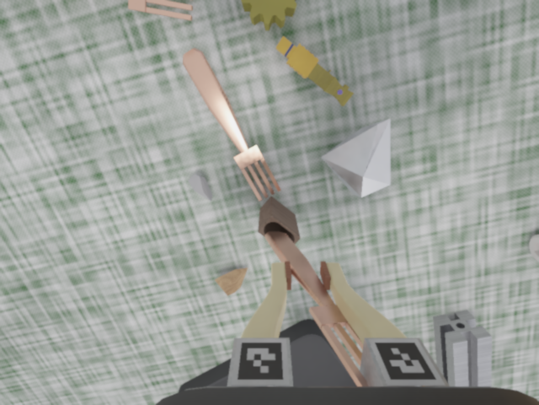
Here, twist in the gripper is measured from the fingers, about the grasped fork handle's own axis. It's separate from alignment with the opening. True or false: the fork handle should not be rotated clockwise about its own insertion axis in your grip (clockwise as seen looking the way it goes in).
True
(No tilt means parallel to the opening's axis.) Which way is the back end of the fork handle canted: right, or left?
It's canted right.
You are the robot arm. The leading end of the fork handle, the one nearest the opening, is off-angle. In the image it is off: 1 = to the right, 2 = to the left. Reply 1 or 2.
2
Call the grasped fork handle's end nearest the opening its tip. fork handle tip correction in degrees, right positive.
18
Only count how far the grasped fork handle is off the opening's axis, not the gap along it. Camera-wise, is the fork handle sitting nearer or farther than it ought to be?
nearer
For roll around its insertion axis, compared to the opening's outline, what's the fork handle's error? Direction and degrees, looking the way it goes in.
Counterclockwise 30°
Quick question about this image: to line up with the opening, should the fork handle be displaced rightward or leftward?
It should be displaced rightward.
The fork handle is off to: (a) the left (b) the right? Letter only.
a
